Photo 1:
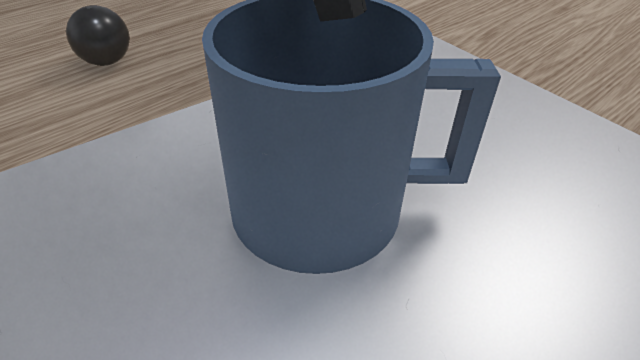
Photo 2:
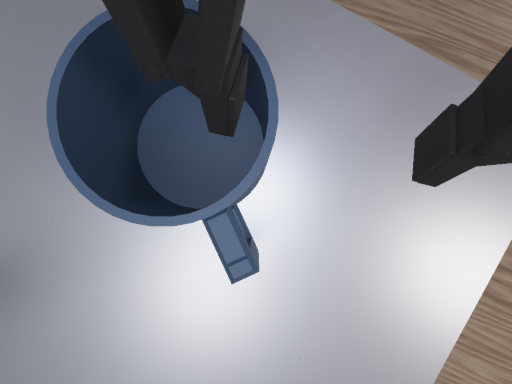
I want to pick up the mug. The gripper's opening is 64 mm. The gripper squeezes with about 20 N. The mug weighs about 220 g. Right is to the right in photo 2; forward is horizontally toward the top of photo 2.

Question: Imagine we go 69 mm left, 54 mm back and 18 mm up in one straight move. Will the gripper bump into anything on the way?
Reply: No.
